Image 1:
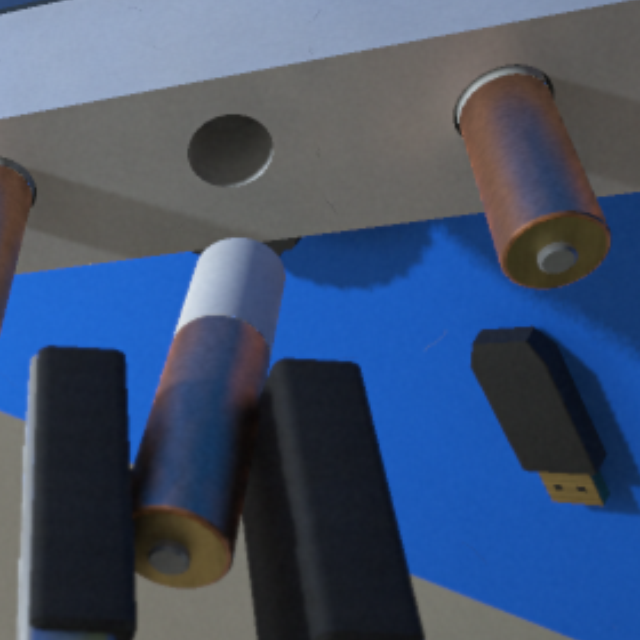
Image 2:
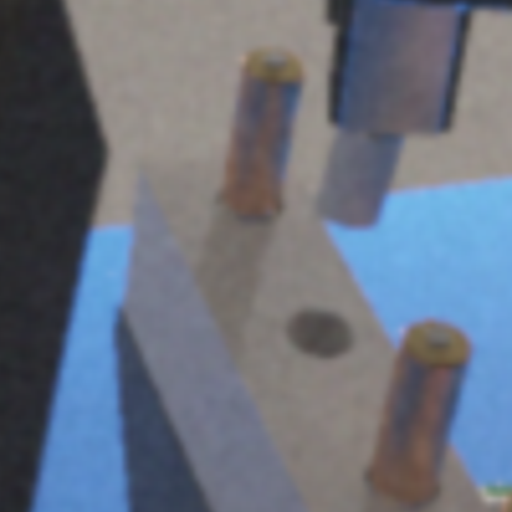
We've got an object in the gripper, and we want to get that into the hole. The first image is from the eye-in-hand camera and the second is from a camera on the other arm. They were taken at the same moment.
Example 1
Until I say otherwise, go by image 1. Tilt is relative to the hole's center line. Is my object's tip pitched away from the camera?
Yes.

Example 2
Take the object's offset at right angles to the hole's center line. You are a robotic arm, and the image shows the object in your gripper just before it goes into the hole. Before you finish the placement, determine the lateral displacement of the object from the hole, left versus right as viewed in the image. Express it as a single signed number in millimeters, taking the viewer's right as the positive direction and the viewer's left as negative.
+1.2 mm

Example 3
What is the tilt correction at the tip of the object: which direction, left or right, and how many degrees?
Left, 8°

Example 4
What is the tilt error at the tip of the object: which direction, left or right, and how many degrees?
Right, 8°
